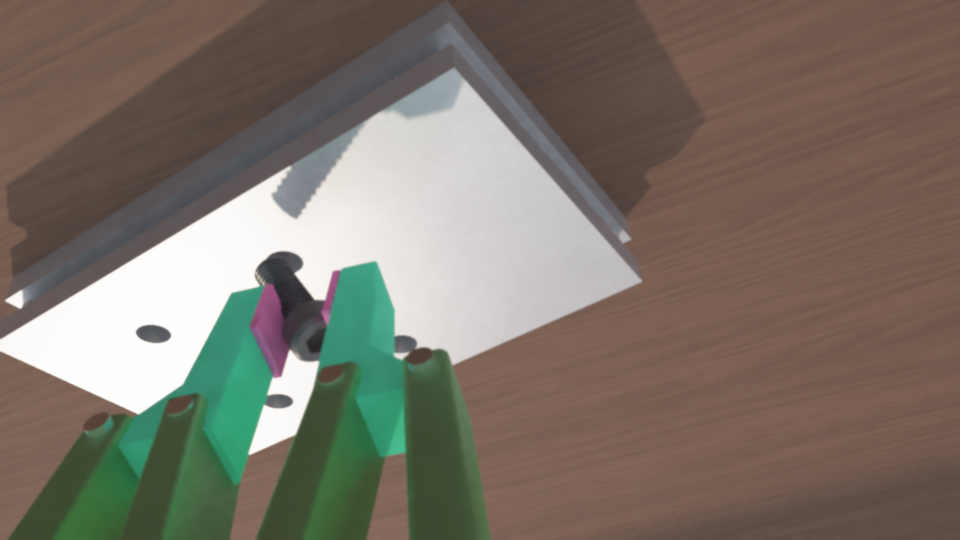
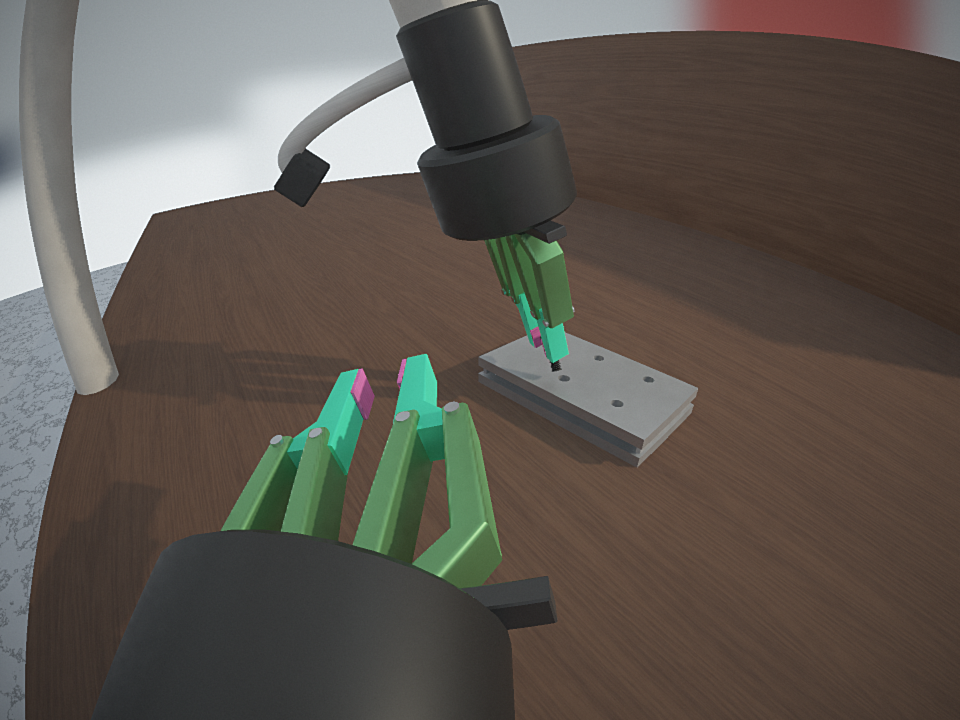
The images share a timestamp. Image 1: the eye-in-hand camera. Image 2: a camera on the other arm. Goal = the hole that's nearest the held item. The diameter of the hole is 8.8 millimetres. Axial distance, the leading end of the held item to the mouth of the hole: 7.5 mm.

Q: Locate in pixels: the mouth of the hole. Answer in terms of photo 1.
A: (284, 262)
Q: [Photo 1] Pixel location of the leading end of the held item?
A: (270, 270)
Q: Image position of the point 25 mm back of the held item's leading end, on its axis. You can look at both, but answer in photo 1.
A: (319, 337)
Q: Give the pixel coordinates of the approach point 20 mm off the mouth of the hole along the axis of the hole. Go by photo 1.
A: (279, 333)
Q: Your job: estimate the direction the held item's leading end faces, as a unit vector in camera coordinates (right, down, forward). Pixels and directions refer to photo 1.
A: [-0.55, -0.54, 0.63]
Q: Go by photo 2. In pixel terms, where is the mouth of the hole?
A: (564, 378)
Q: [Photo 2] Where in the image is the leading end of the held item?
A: (556, 370)
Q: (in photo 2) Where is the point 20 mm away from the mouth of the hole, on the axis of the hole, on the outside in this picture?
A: (566, 353)
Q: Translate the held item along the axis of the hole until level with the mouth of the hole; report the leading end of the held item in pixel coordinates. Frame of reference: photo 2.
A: (555, 380)
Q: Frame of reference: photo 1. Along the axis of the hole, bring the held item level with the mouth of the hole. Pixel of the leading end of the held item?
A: (272, 244)
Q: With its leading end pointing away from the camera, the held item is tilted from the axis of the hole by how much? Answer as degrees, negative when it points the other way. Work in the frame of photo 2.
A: -24
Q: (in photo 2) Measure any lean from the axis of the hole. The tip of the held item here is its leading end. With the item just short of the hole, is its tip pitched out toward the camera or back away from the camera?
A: Out toward the camera
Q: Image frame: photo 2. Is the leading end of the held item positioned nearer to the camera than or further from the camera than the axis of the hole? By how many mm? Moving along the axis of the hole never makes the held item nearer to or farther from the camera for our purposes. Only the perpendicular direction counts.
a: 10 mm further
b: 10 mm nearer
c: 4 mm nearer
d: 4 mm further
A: c
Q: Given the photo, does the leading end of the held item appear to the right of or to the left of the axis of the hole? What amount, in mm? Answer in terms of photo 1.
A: left, 3 mm
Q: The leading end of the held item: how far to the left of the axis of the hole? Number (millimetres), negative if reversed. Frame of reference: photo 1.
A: +3
